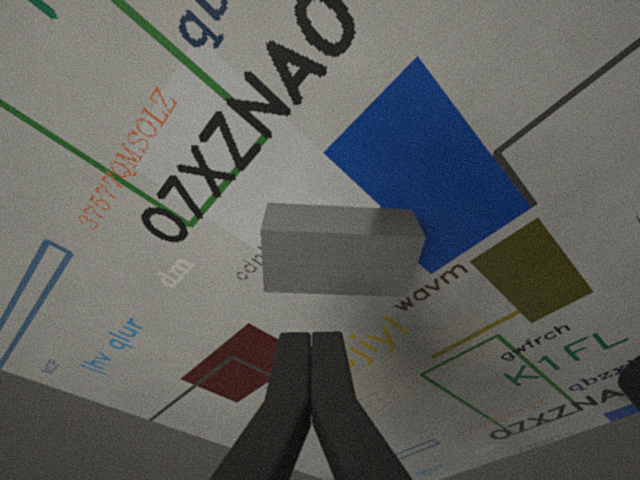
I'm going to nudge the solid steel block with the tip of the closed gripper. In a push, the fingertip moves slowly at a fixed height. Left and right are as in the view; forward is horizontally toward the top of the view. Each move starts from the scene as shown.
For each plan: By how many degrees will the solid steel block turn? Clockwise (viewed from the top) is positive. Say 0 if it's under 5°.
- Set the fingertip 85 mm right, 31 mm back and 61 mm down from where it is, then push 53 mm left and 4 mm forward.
10
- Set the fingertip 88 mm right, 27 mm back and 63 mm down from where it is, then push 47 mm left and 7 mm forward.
0
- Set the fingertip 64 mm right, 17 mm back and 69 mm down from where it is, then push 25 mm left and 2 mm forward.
0
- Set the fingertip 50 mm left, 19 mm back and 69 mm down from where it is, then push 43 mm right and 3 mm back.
-11
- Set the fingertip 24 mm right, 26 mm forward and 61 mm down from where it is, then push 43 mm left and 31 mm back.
-25
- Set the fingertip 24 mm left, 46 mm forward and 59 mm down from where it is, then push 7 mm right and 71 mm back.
-47
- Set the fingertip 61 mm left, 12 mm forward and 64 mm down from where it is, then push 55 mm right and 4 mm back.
14
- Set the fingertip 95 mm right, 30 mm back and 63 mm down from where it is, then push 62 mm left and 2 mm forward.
10
